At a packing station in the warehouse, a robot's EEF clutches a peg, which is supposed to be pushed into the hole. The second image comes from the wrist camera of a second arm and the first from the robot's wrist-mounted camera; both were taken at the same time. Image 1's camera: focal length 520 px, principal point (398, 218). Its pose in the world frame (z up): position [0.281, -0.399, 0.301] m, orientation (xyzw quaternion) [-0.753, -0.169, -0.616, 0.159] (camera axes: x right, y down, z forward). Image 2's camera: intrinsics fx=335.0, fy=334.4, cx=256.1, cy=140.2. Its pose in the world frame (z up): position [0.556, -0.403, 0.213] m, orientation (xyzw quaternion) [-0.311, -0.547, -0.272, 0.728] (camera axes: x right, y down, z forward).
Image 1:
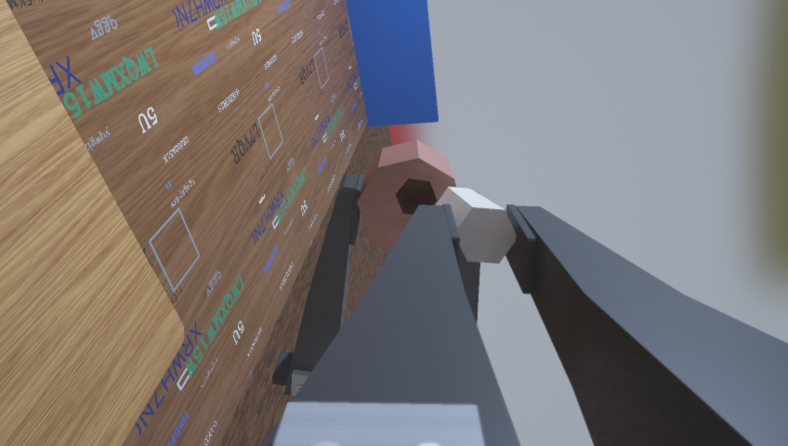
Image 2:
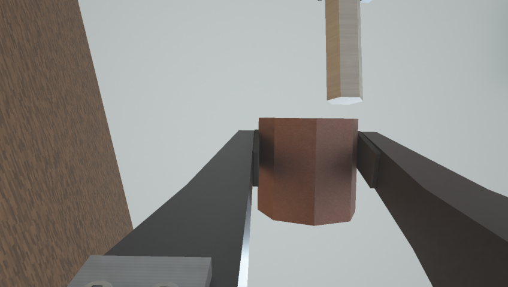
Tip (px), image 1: (457, 206)
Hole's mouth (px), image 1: (416, 197)
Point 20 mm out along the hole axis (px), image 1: (417, 213)
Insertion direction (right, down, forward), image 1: [0.02, -0.32, 0.95]
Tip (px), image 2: (345, 100)
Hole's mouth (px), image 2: (310, 118)
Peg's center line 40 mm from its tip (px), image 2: (342, 16)
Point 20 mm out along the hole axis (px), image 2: (311, 73)
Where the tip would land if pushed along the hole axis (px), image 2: (344, 118)
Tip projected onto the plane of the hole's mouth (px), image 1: (455, 200)

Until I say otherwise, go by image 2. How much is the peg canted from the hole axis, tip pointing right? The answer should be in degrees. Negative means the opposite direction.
2

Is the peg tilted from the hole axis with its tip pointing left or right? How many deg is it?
Right, 2°

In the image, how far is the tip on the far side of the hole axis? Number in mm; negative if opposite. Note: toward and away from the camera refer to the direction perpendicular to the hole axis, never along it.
4

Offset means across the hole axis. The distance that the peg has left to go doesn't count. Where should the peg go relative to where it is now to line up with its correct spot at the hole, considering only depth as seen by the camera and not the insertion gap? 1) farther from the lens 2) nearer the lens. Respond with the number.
2

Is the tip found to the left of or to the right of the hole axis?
Right

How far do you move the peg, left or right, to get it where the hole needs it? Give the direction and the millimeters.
15 mm left

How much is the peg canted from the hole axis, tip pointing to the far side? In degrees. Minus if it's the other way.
-10

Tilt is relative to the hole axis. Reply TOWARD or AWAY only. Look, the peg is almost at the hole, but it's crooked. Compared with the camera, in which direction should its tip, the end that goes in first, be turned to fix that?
AWAY
